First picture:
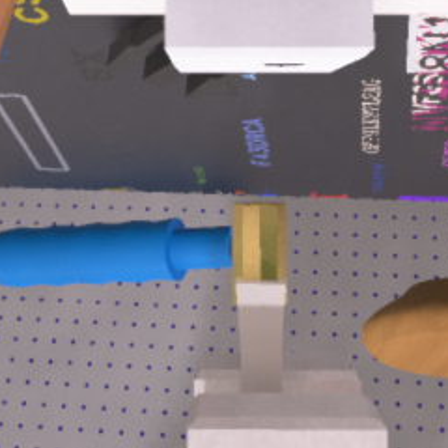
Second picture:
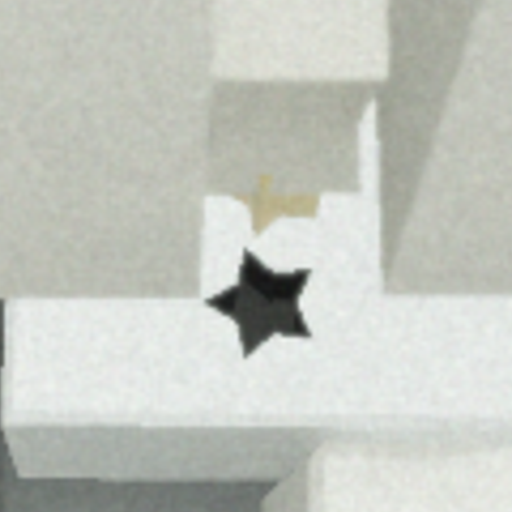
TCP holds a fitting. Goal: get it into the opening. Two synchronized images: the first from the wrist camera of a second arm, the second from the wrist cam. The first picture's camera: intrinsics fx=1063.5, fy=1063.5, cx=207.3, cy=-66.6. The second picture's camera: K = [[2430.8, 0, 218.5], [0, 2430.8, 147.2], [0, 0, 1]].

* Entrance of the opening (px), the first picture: (283, 64)
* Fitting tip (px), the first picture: (259, 203)
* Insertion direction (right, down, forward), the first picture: [0.00, -0.98, 0.18]
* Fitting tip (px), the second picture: (270, 190)
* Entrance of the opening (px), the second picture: (263, 303)
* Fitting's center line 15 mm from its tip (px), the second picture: (281, 113)
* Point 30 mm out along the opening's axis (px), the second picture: (283, 172)
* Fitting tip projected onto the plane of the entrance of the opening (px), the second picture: (261, 259)
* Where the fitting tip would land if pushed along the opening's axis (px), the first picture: (258, 65)
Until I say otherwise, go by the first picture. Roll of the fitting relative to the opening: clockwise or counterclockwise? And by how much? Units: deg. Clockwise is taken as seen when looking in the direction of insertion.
Counterclockwise, 2°
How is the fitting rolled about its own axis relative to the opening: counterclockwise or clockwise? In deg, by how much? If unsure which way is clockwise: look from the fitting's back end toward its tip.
Counterclockwise, 2°
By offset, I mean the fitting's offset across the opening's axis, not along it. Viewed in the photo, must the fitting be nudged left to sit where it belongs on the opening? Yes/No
No
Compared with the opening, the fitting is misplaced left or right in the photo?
Left
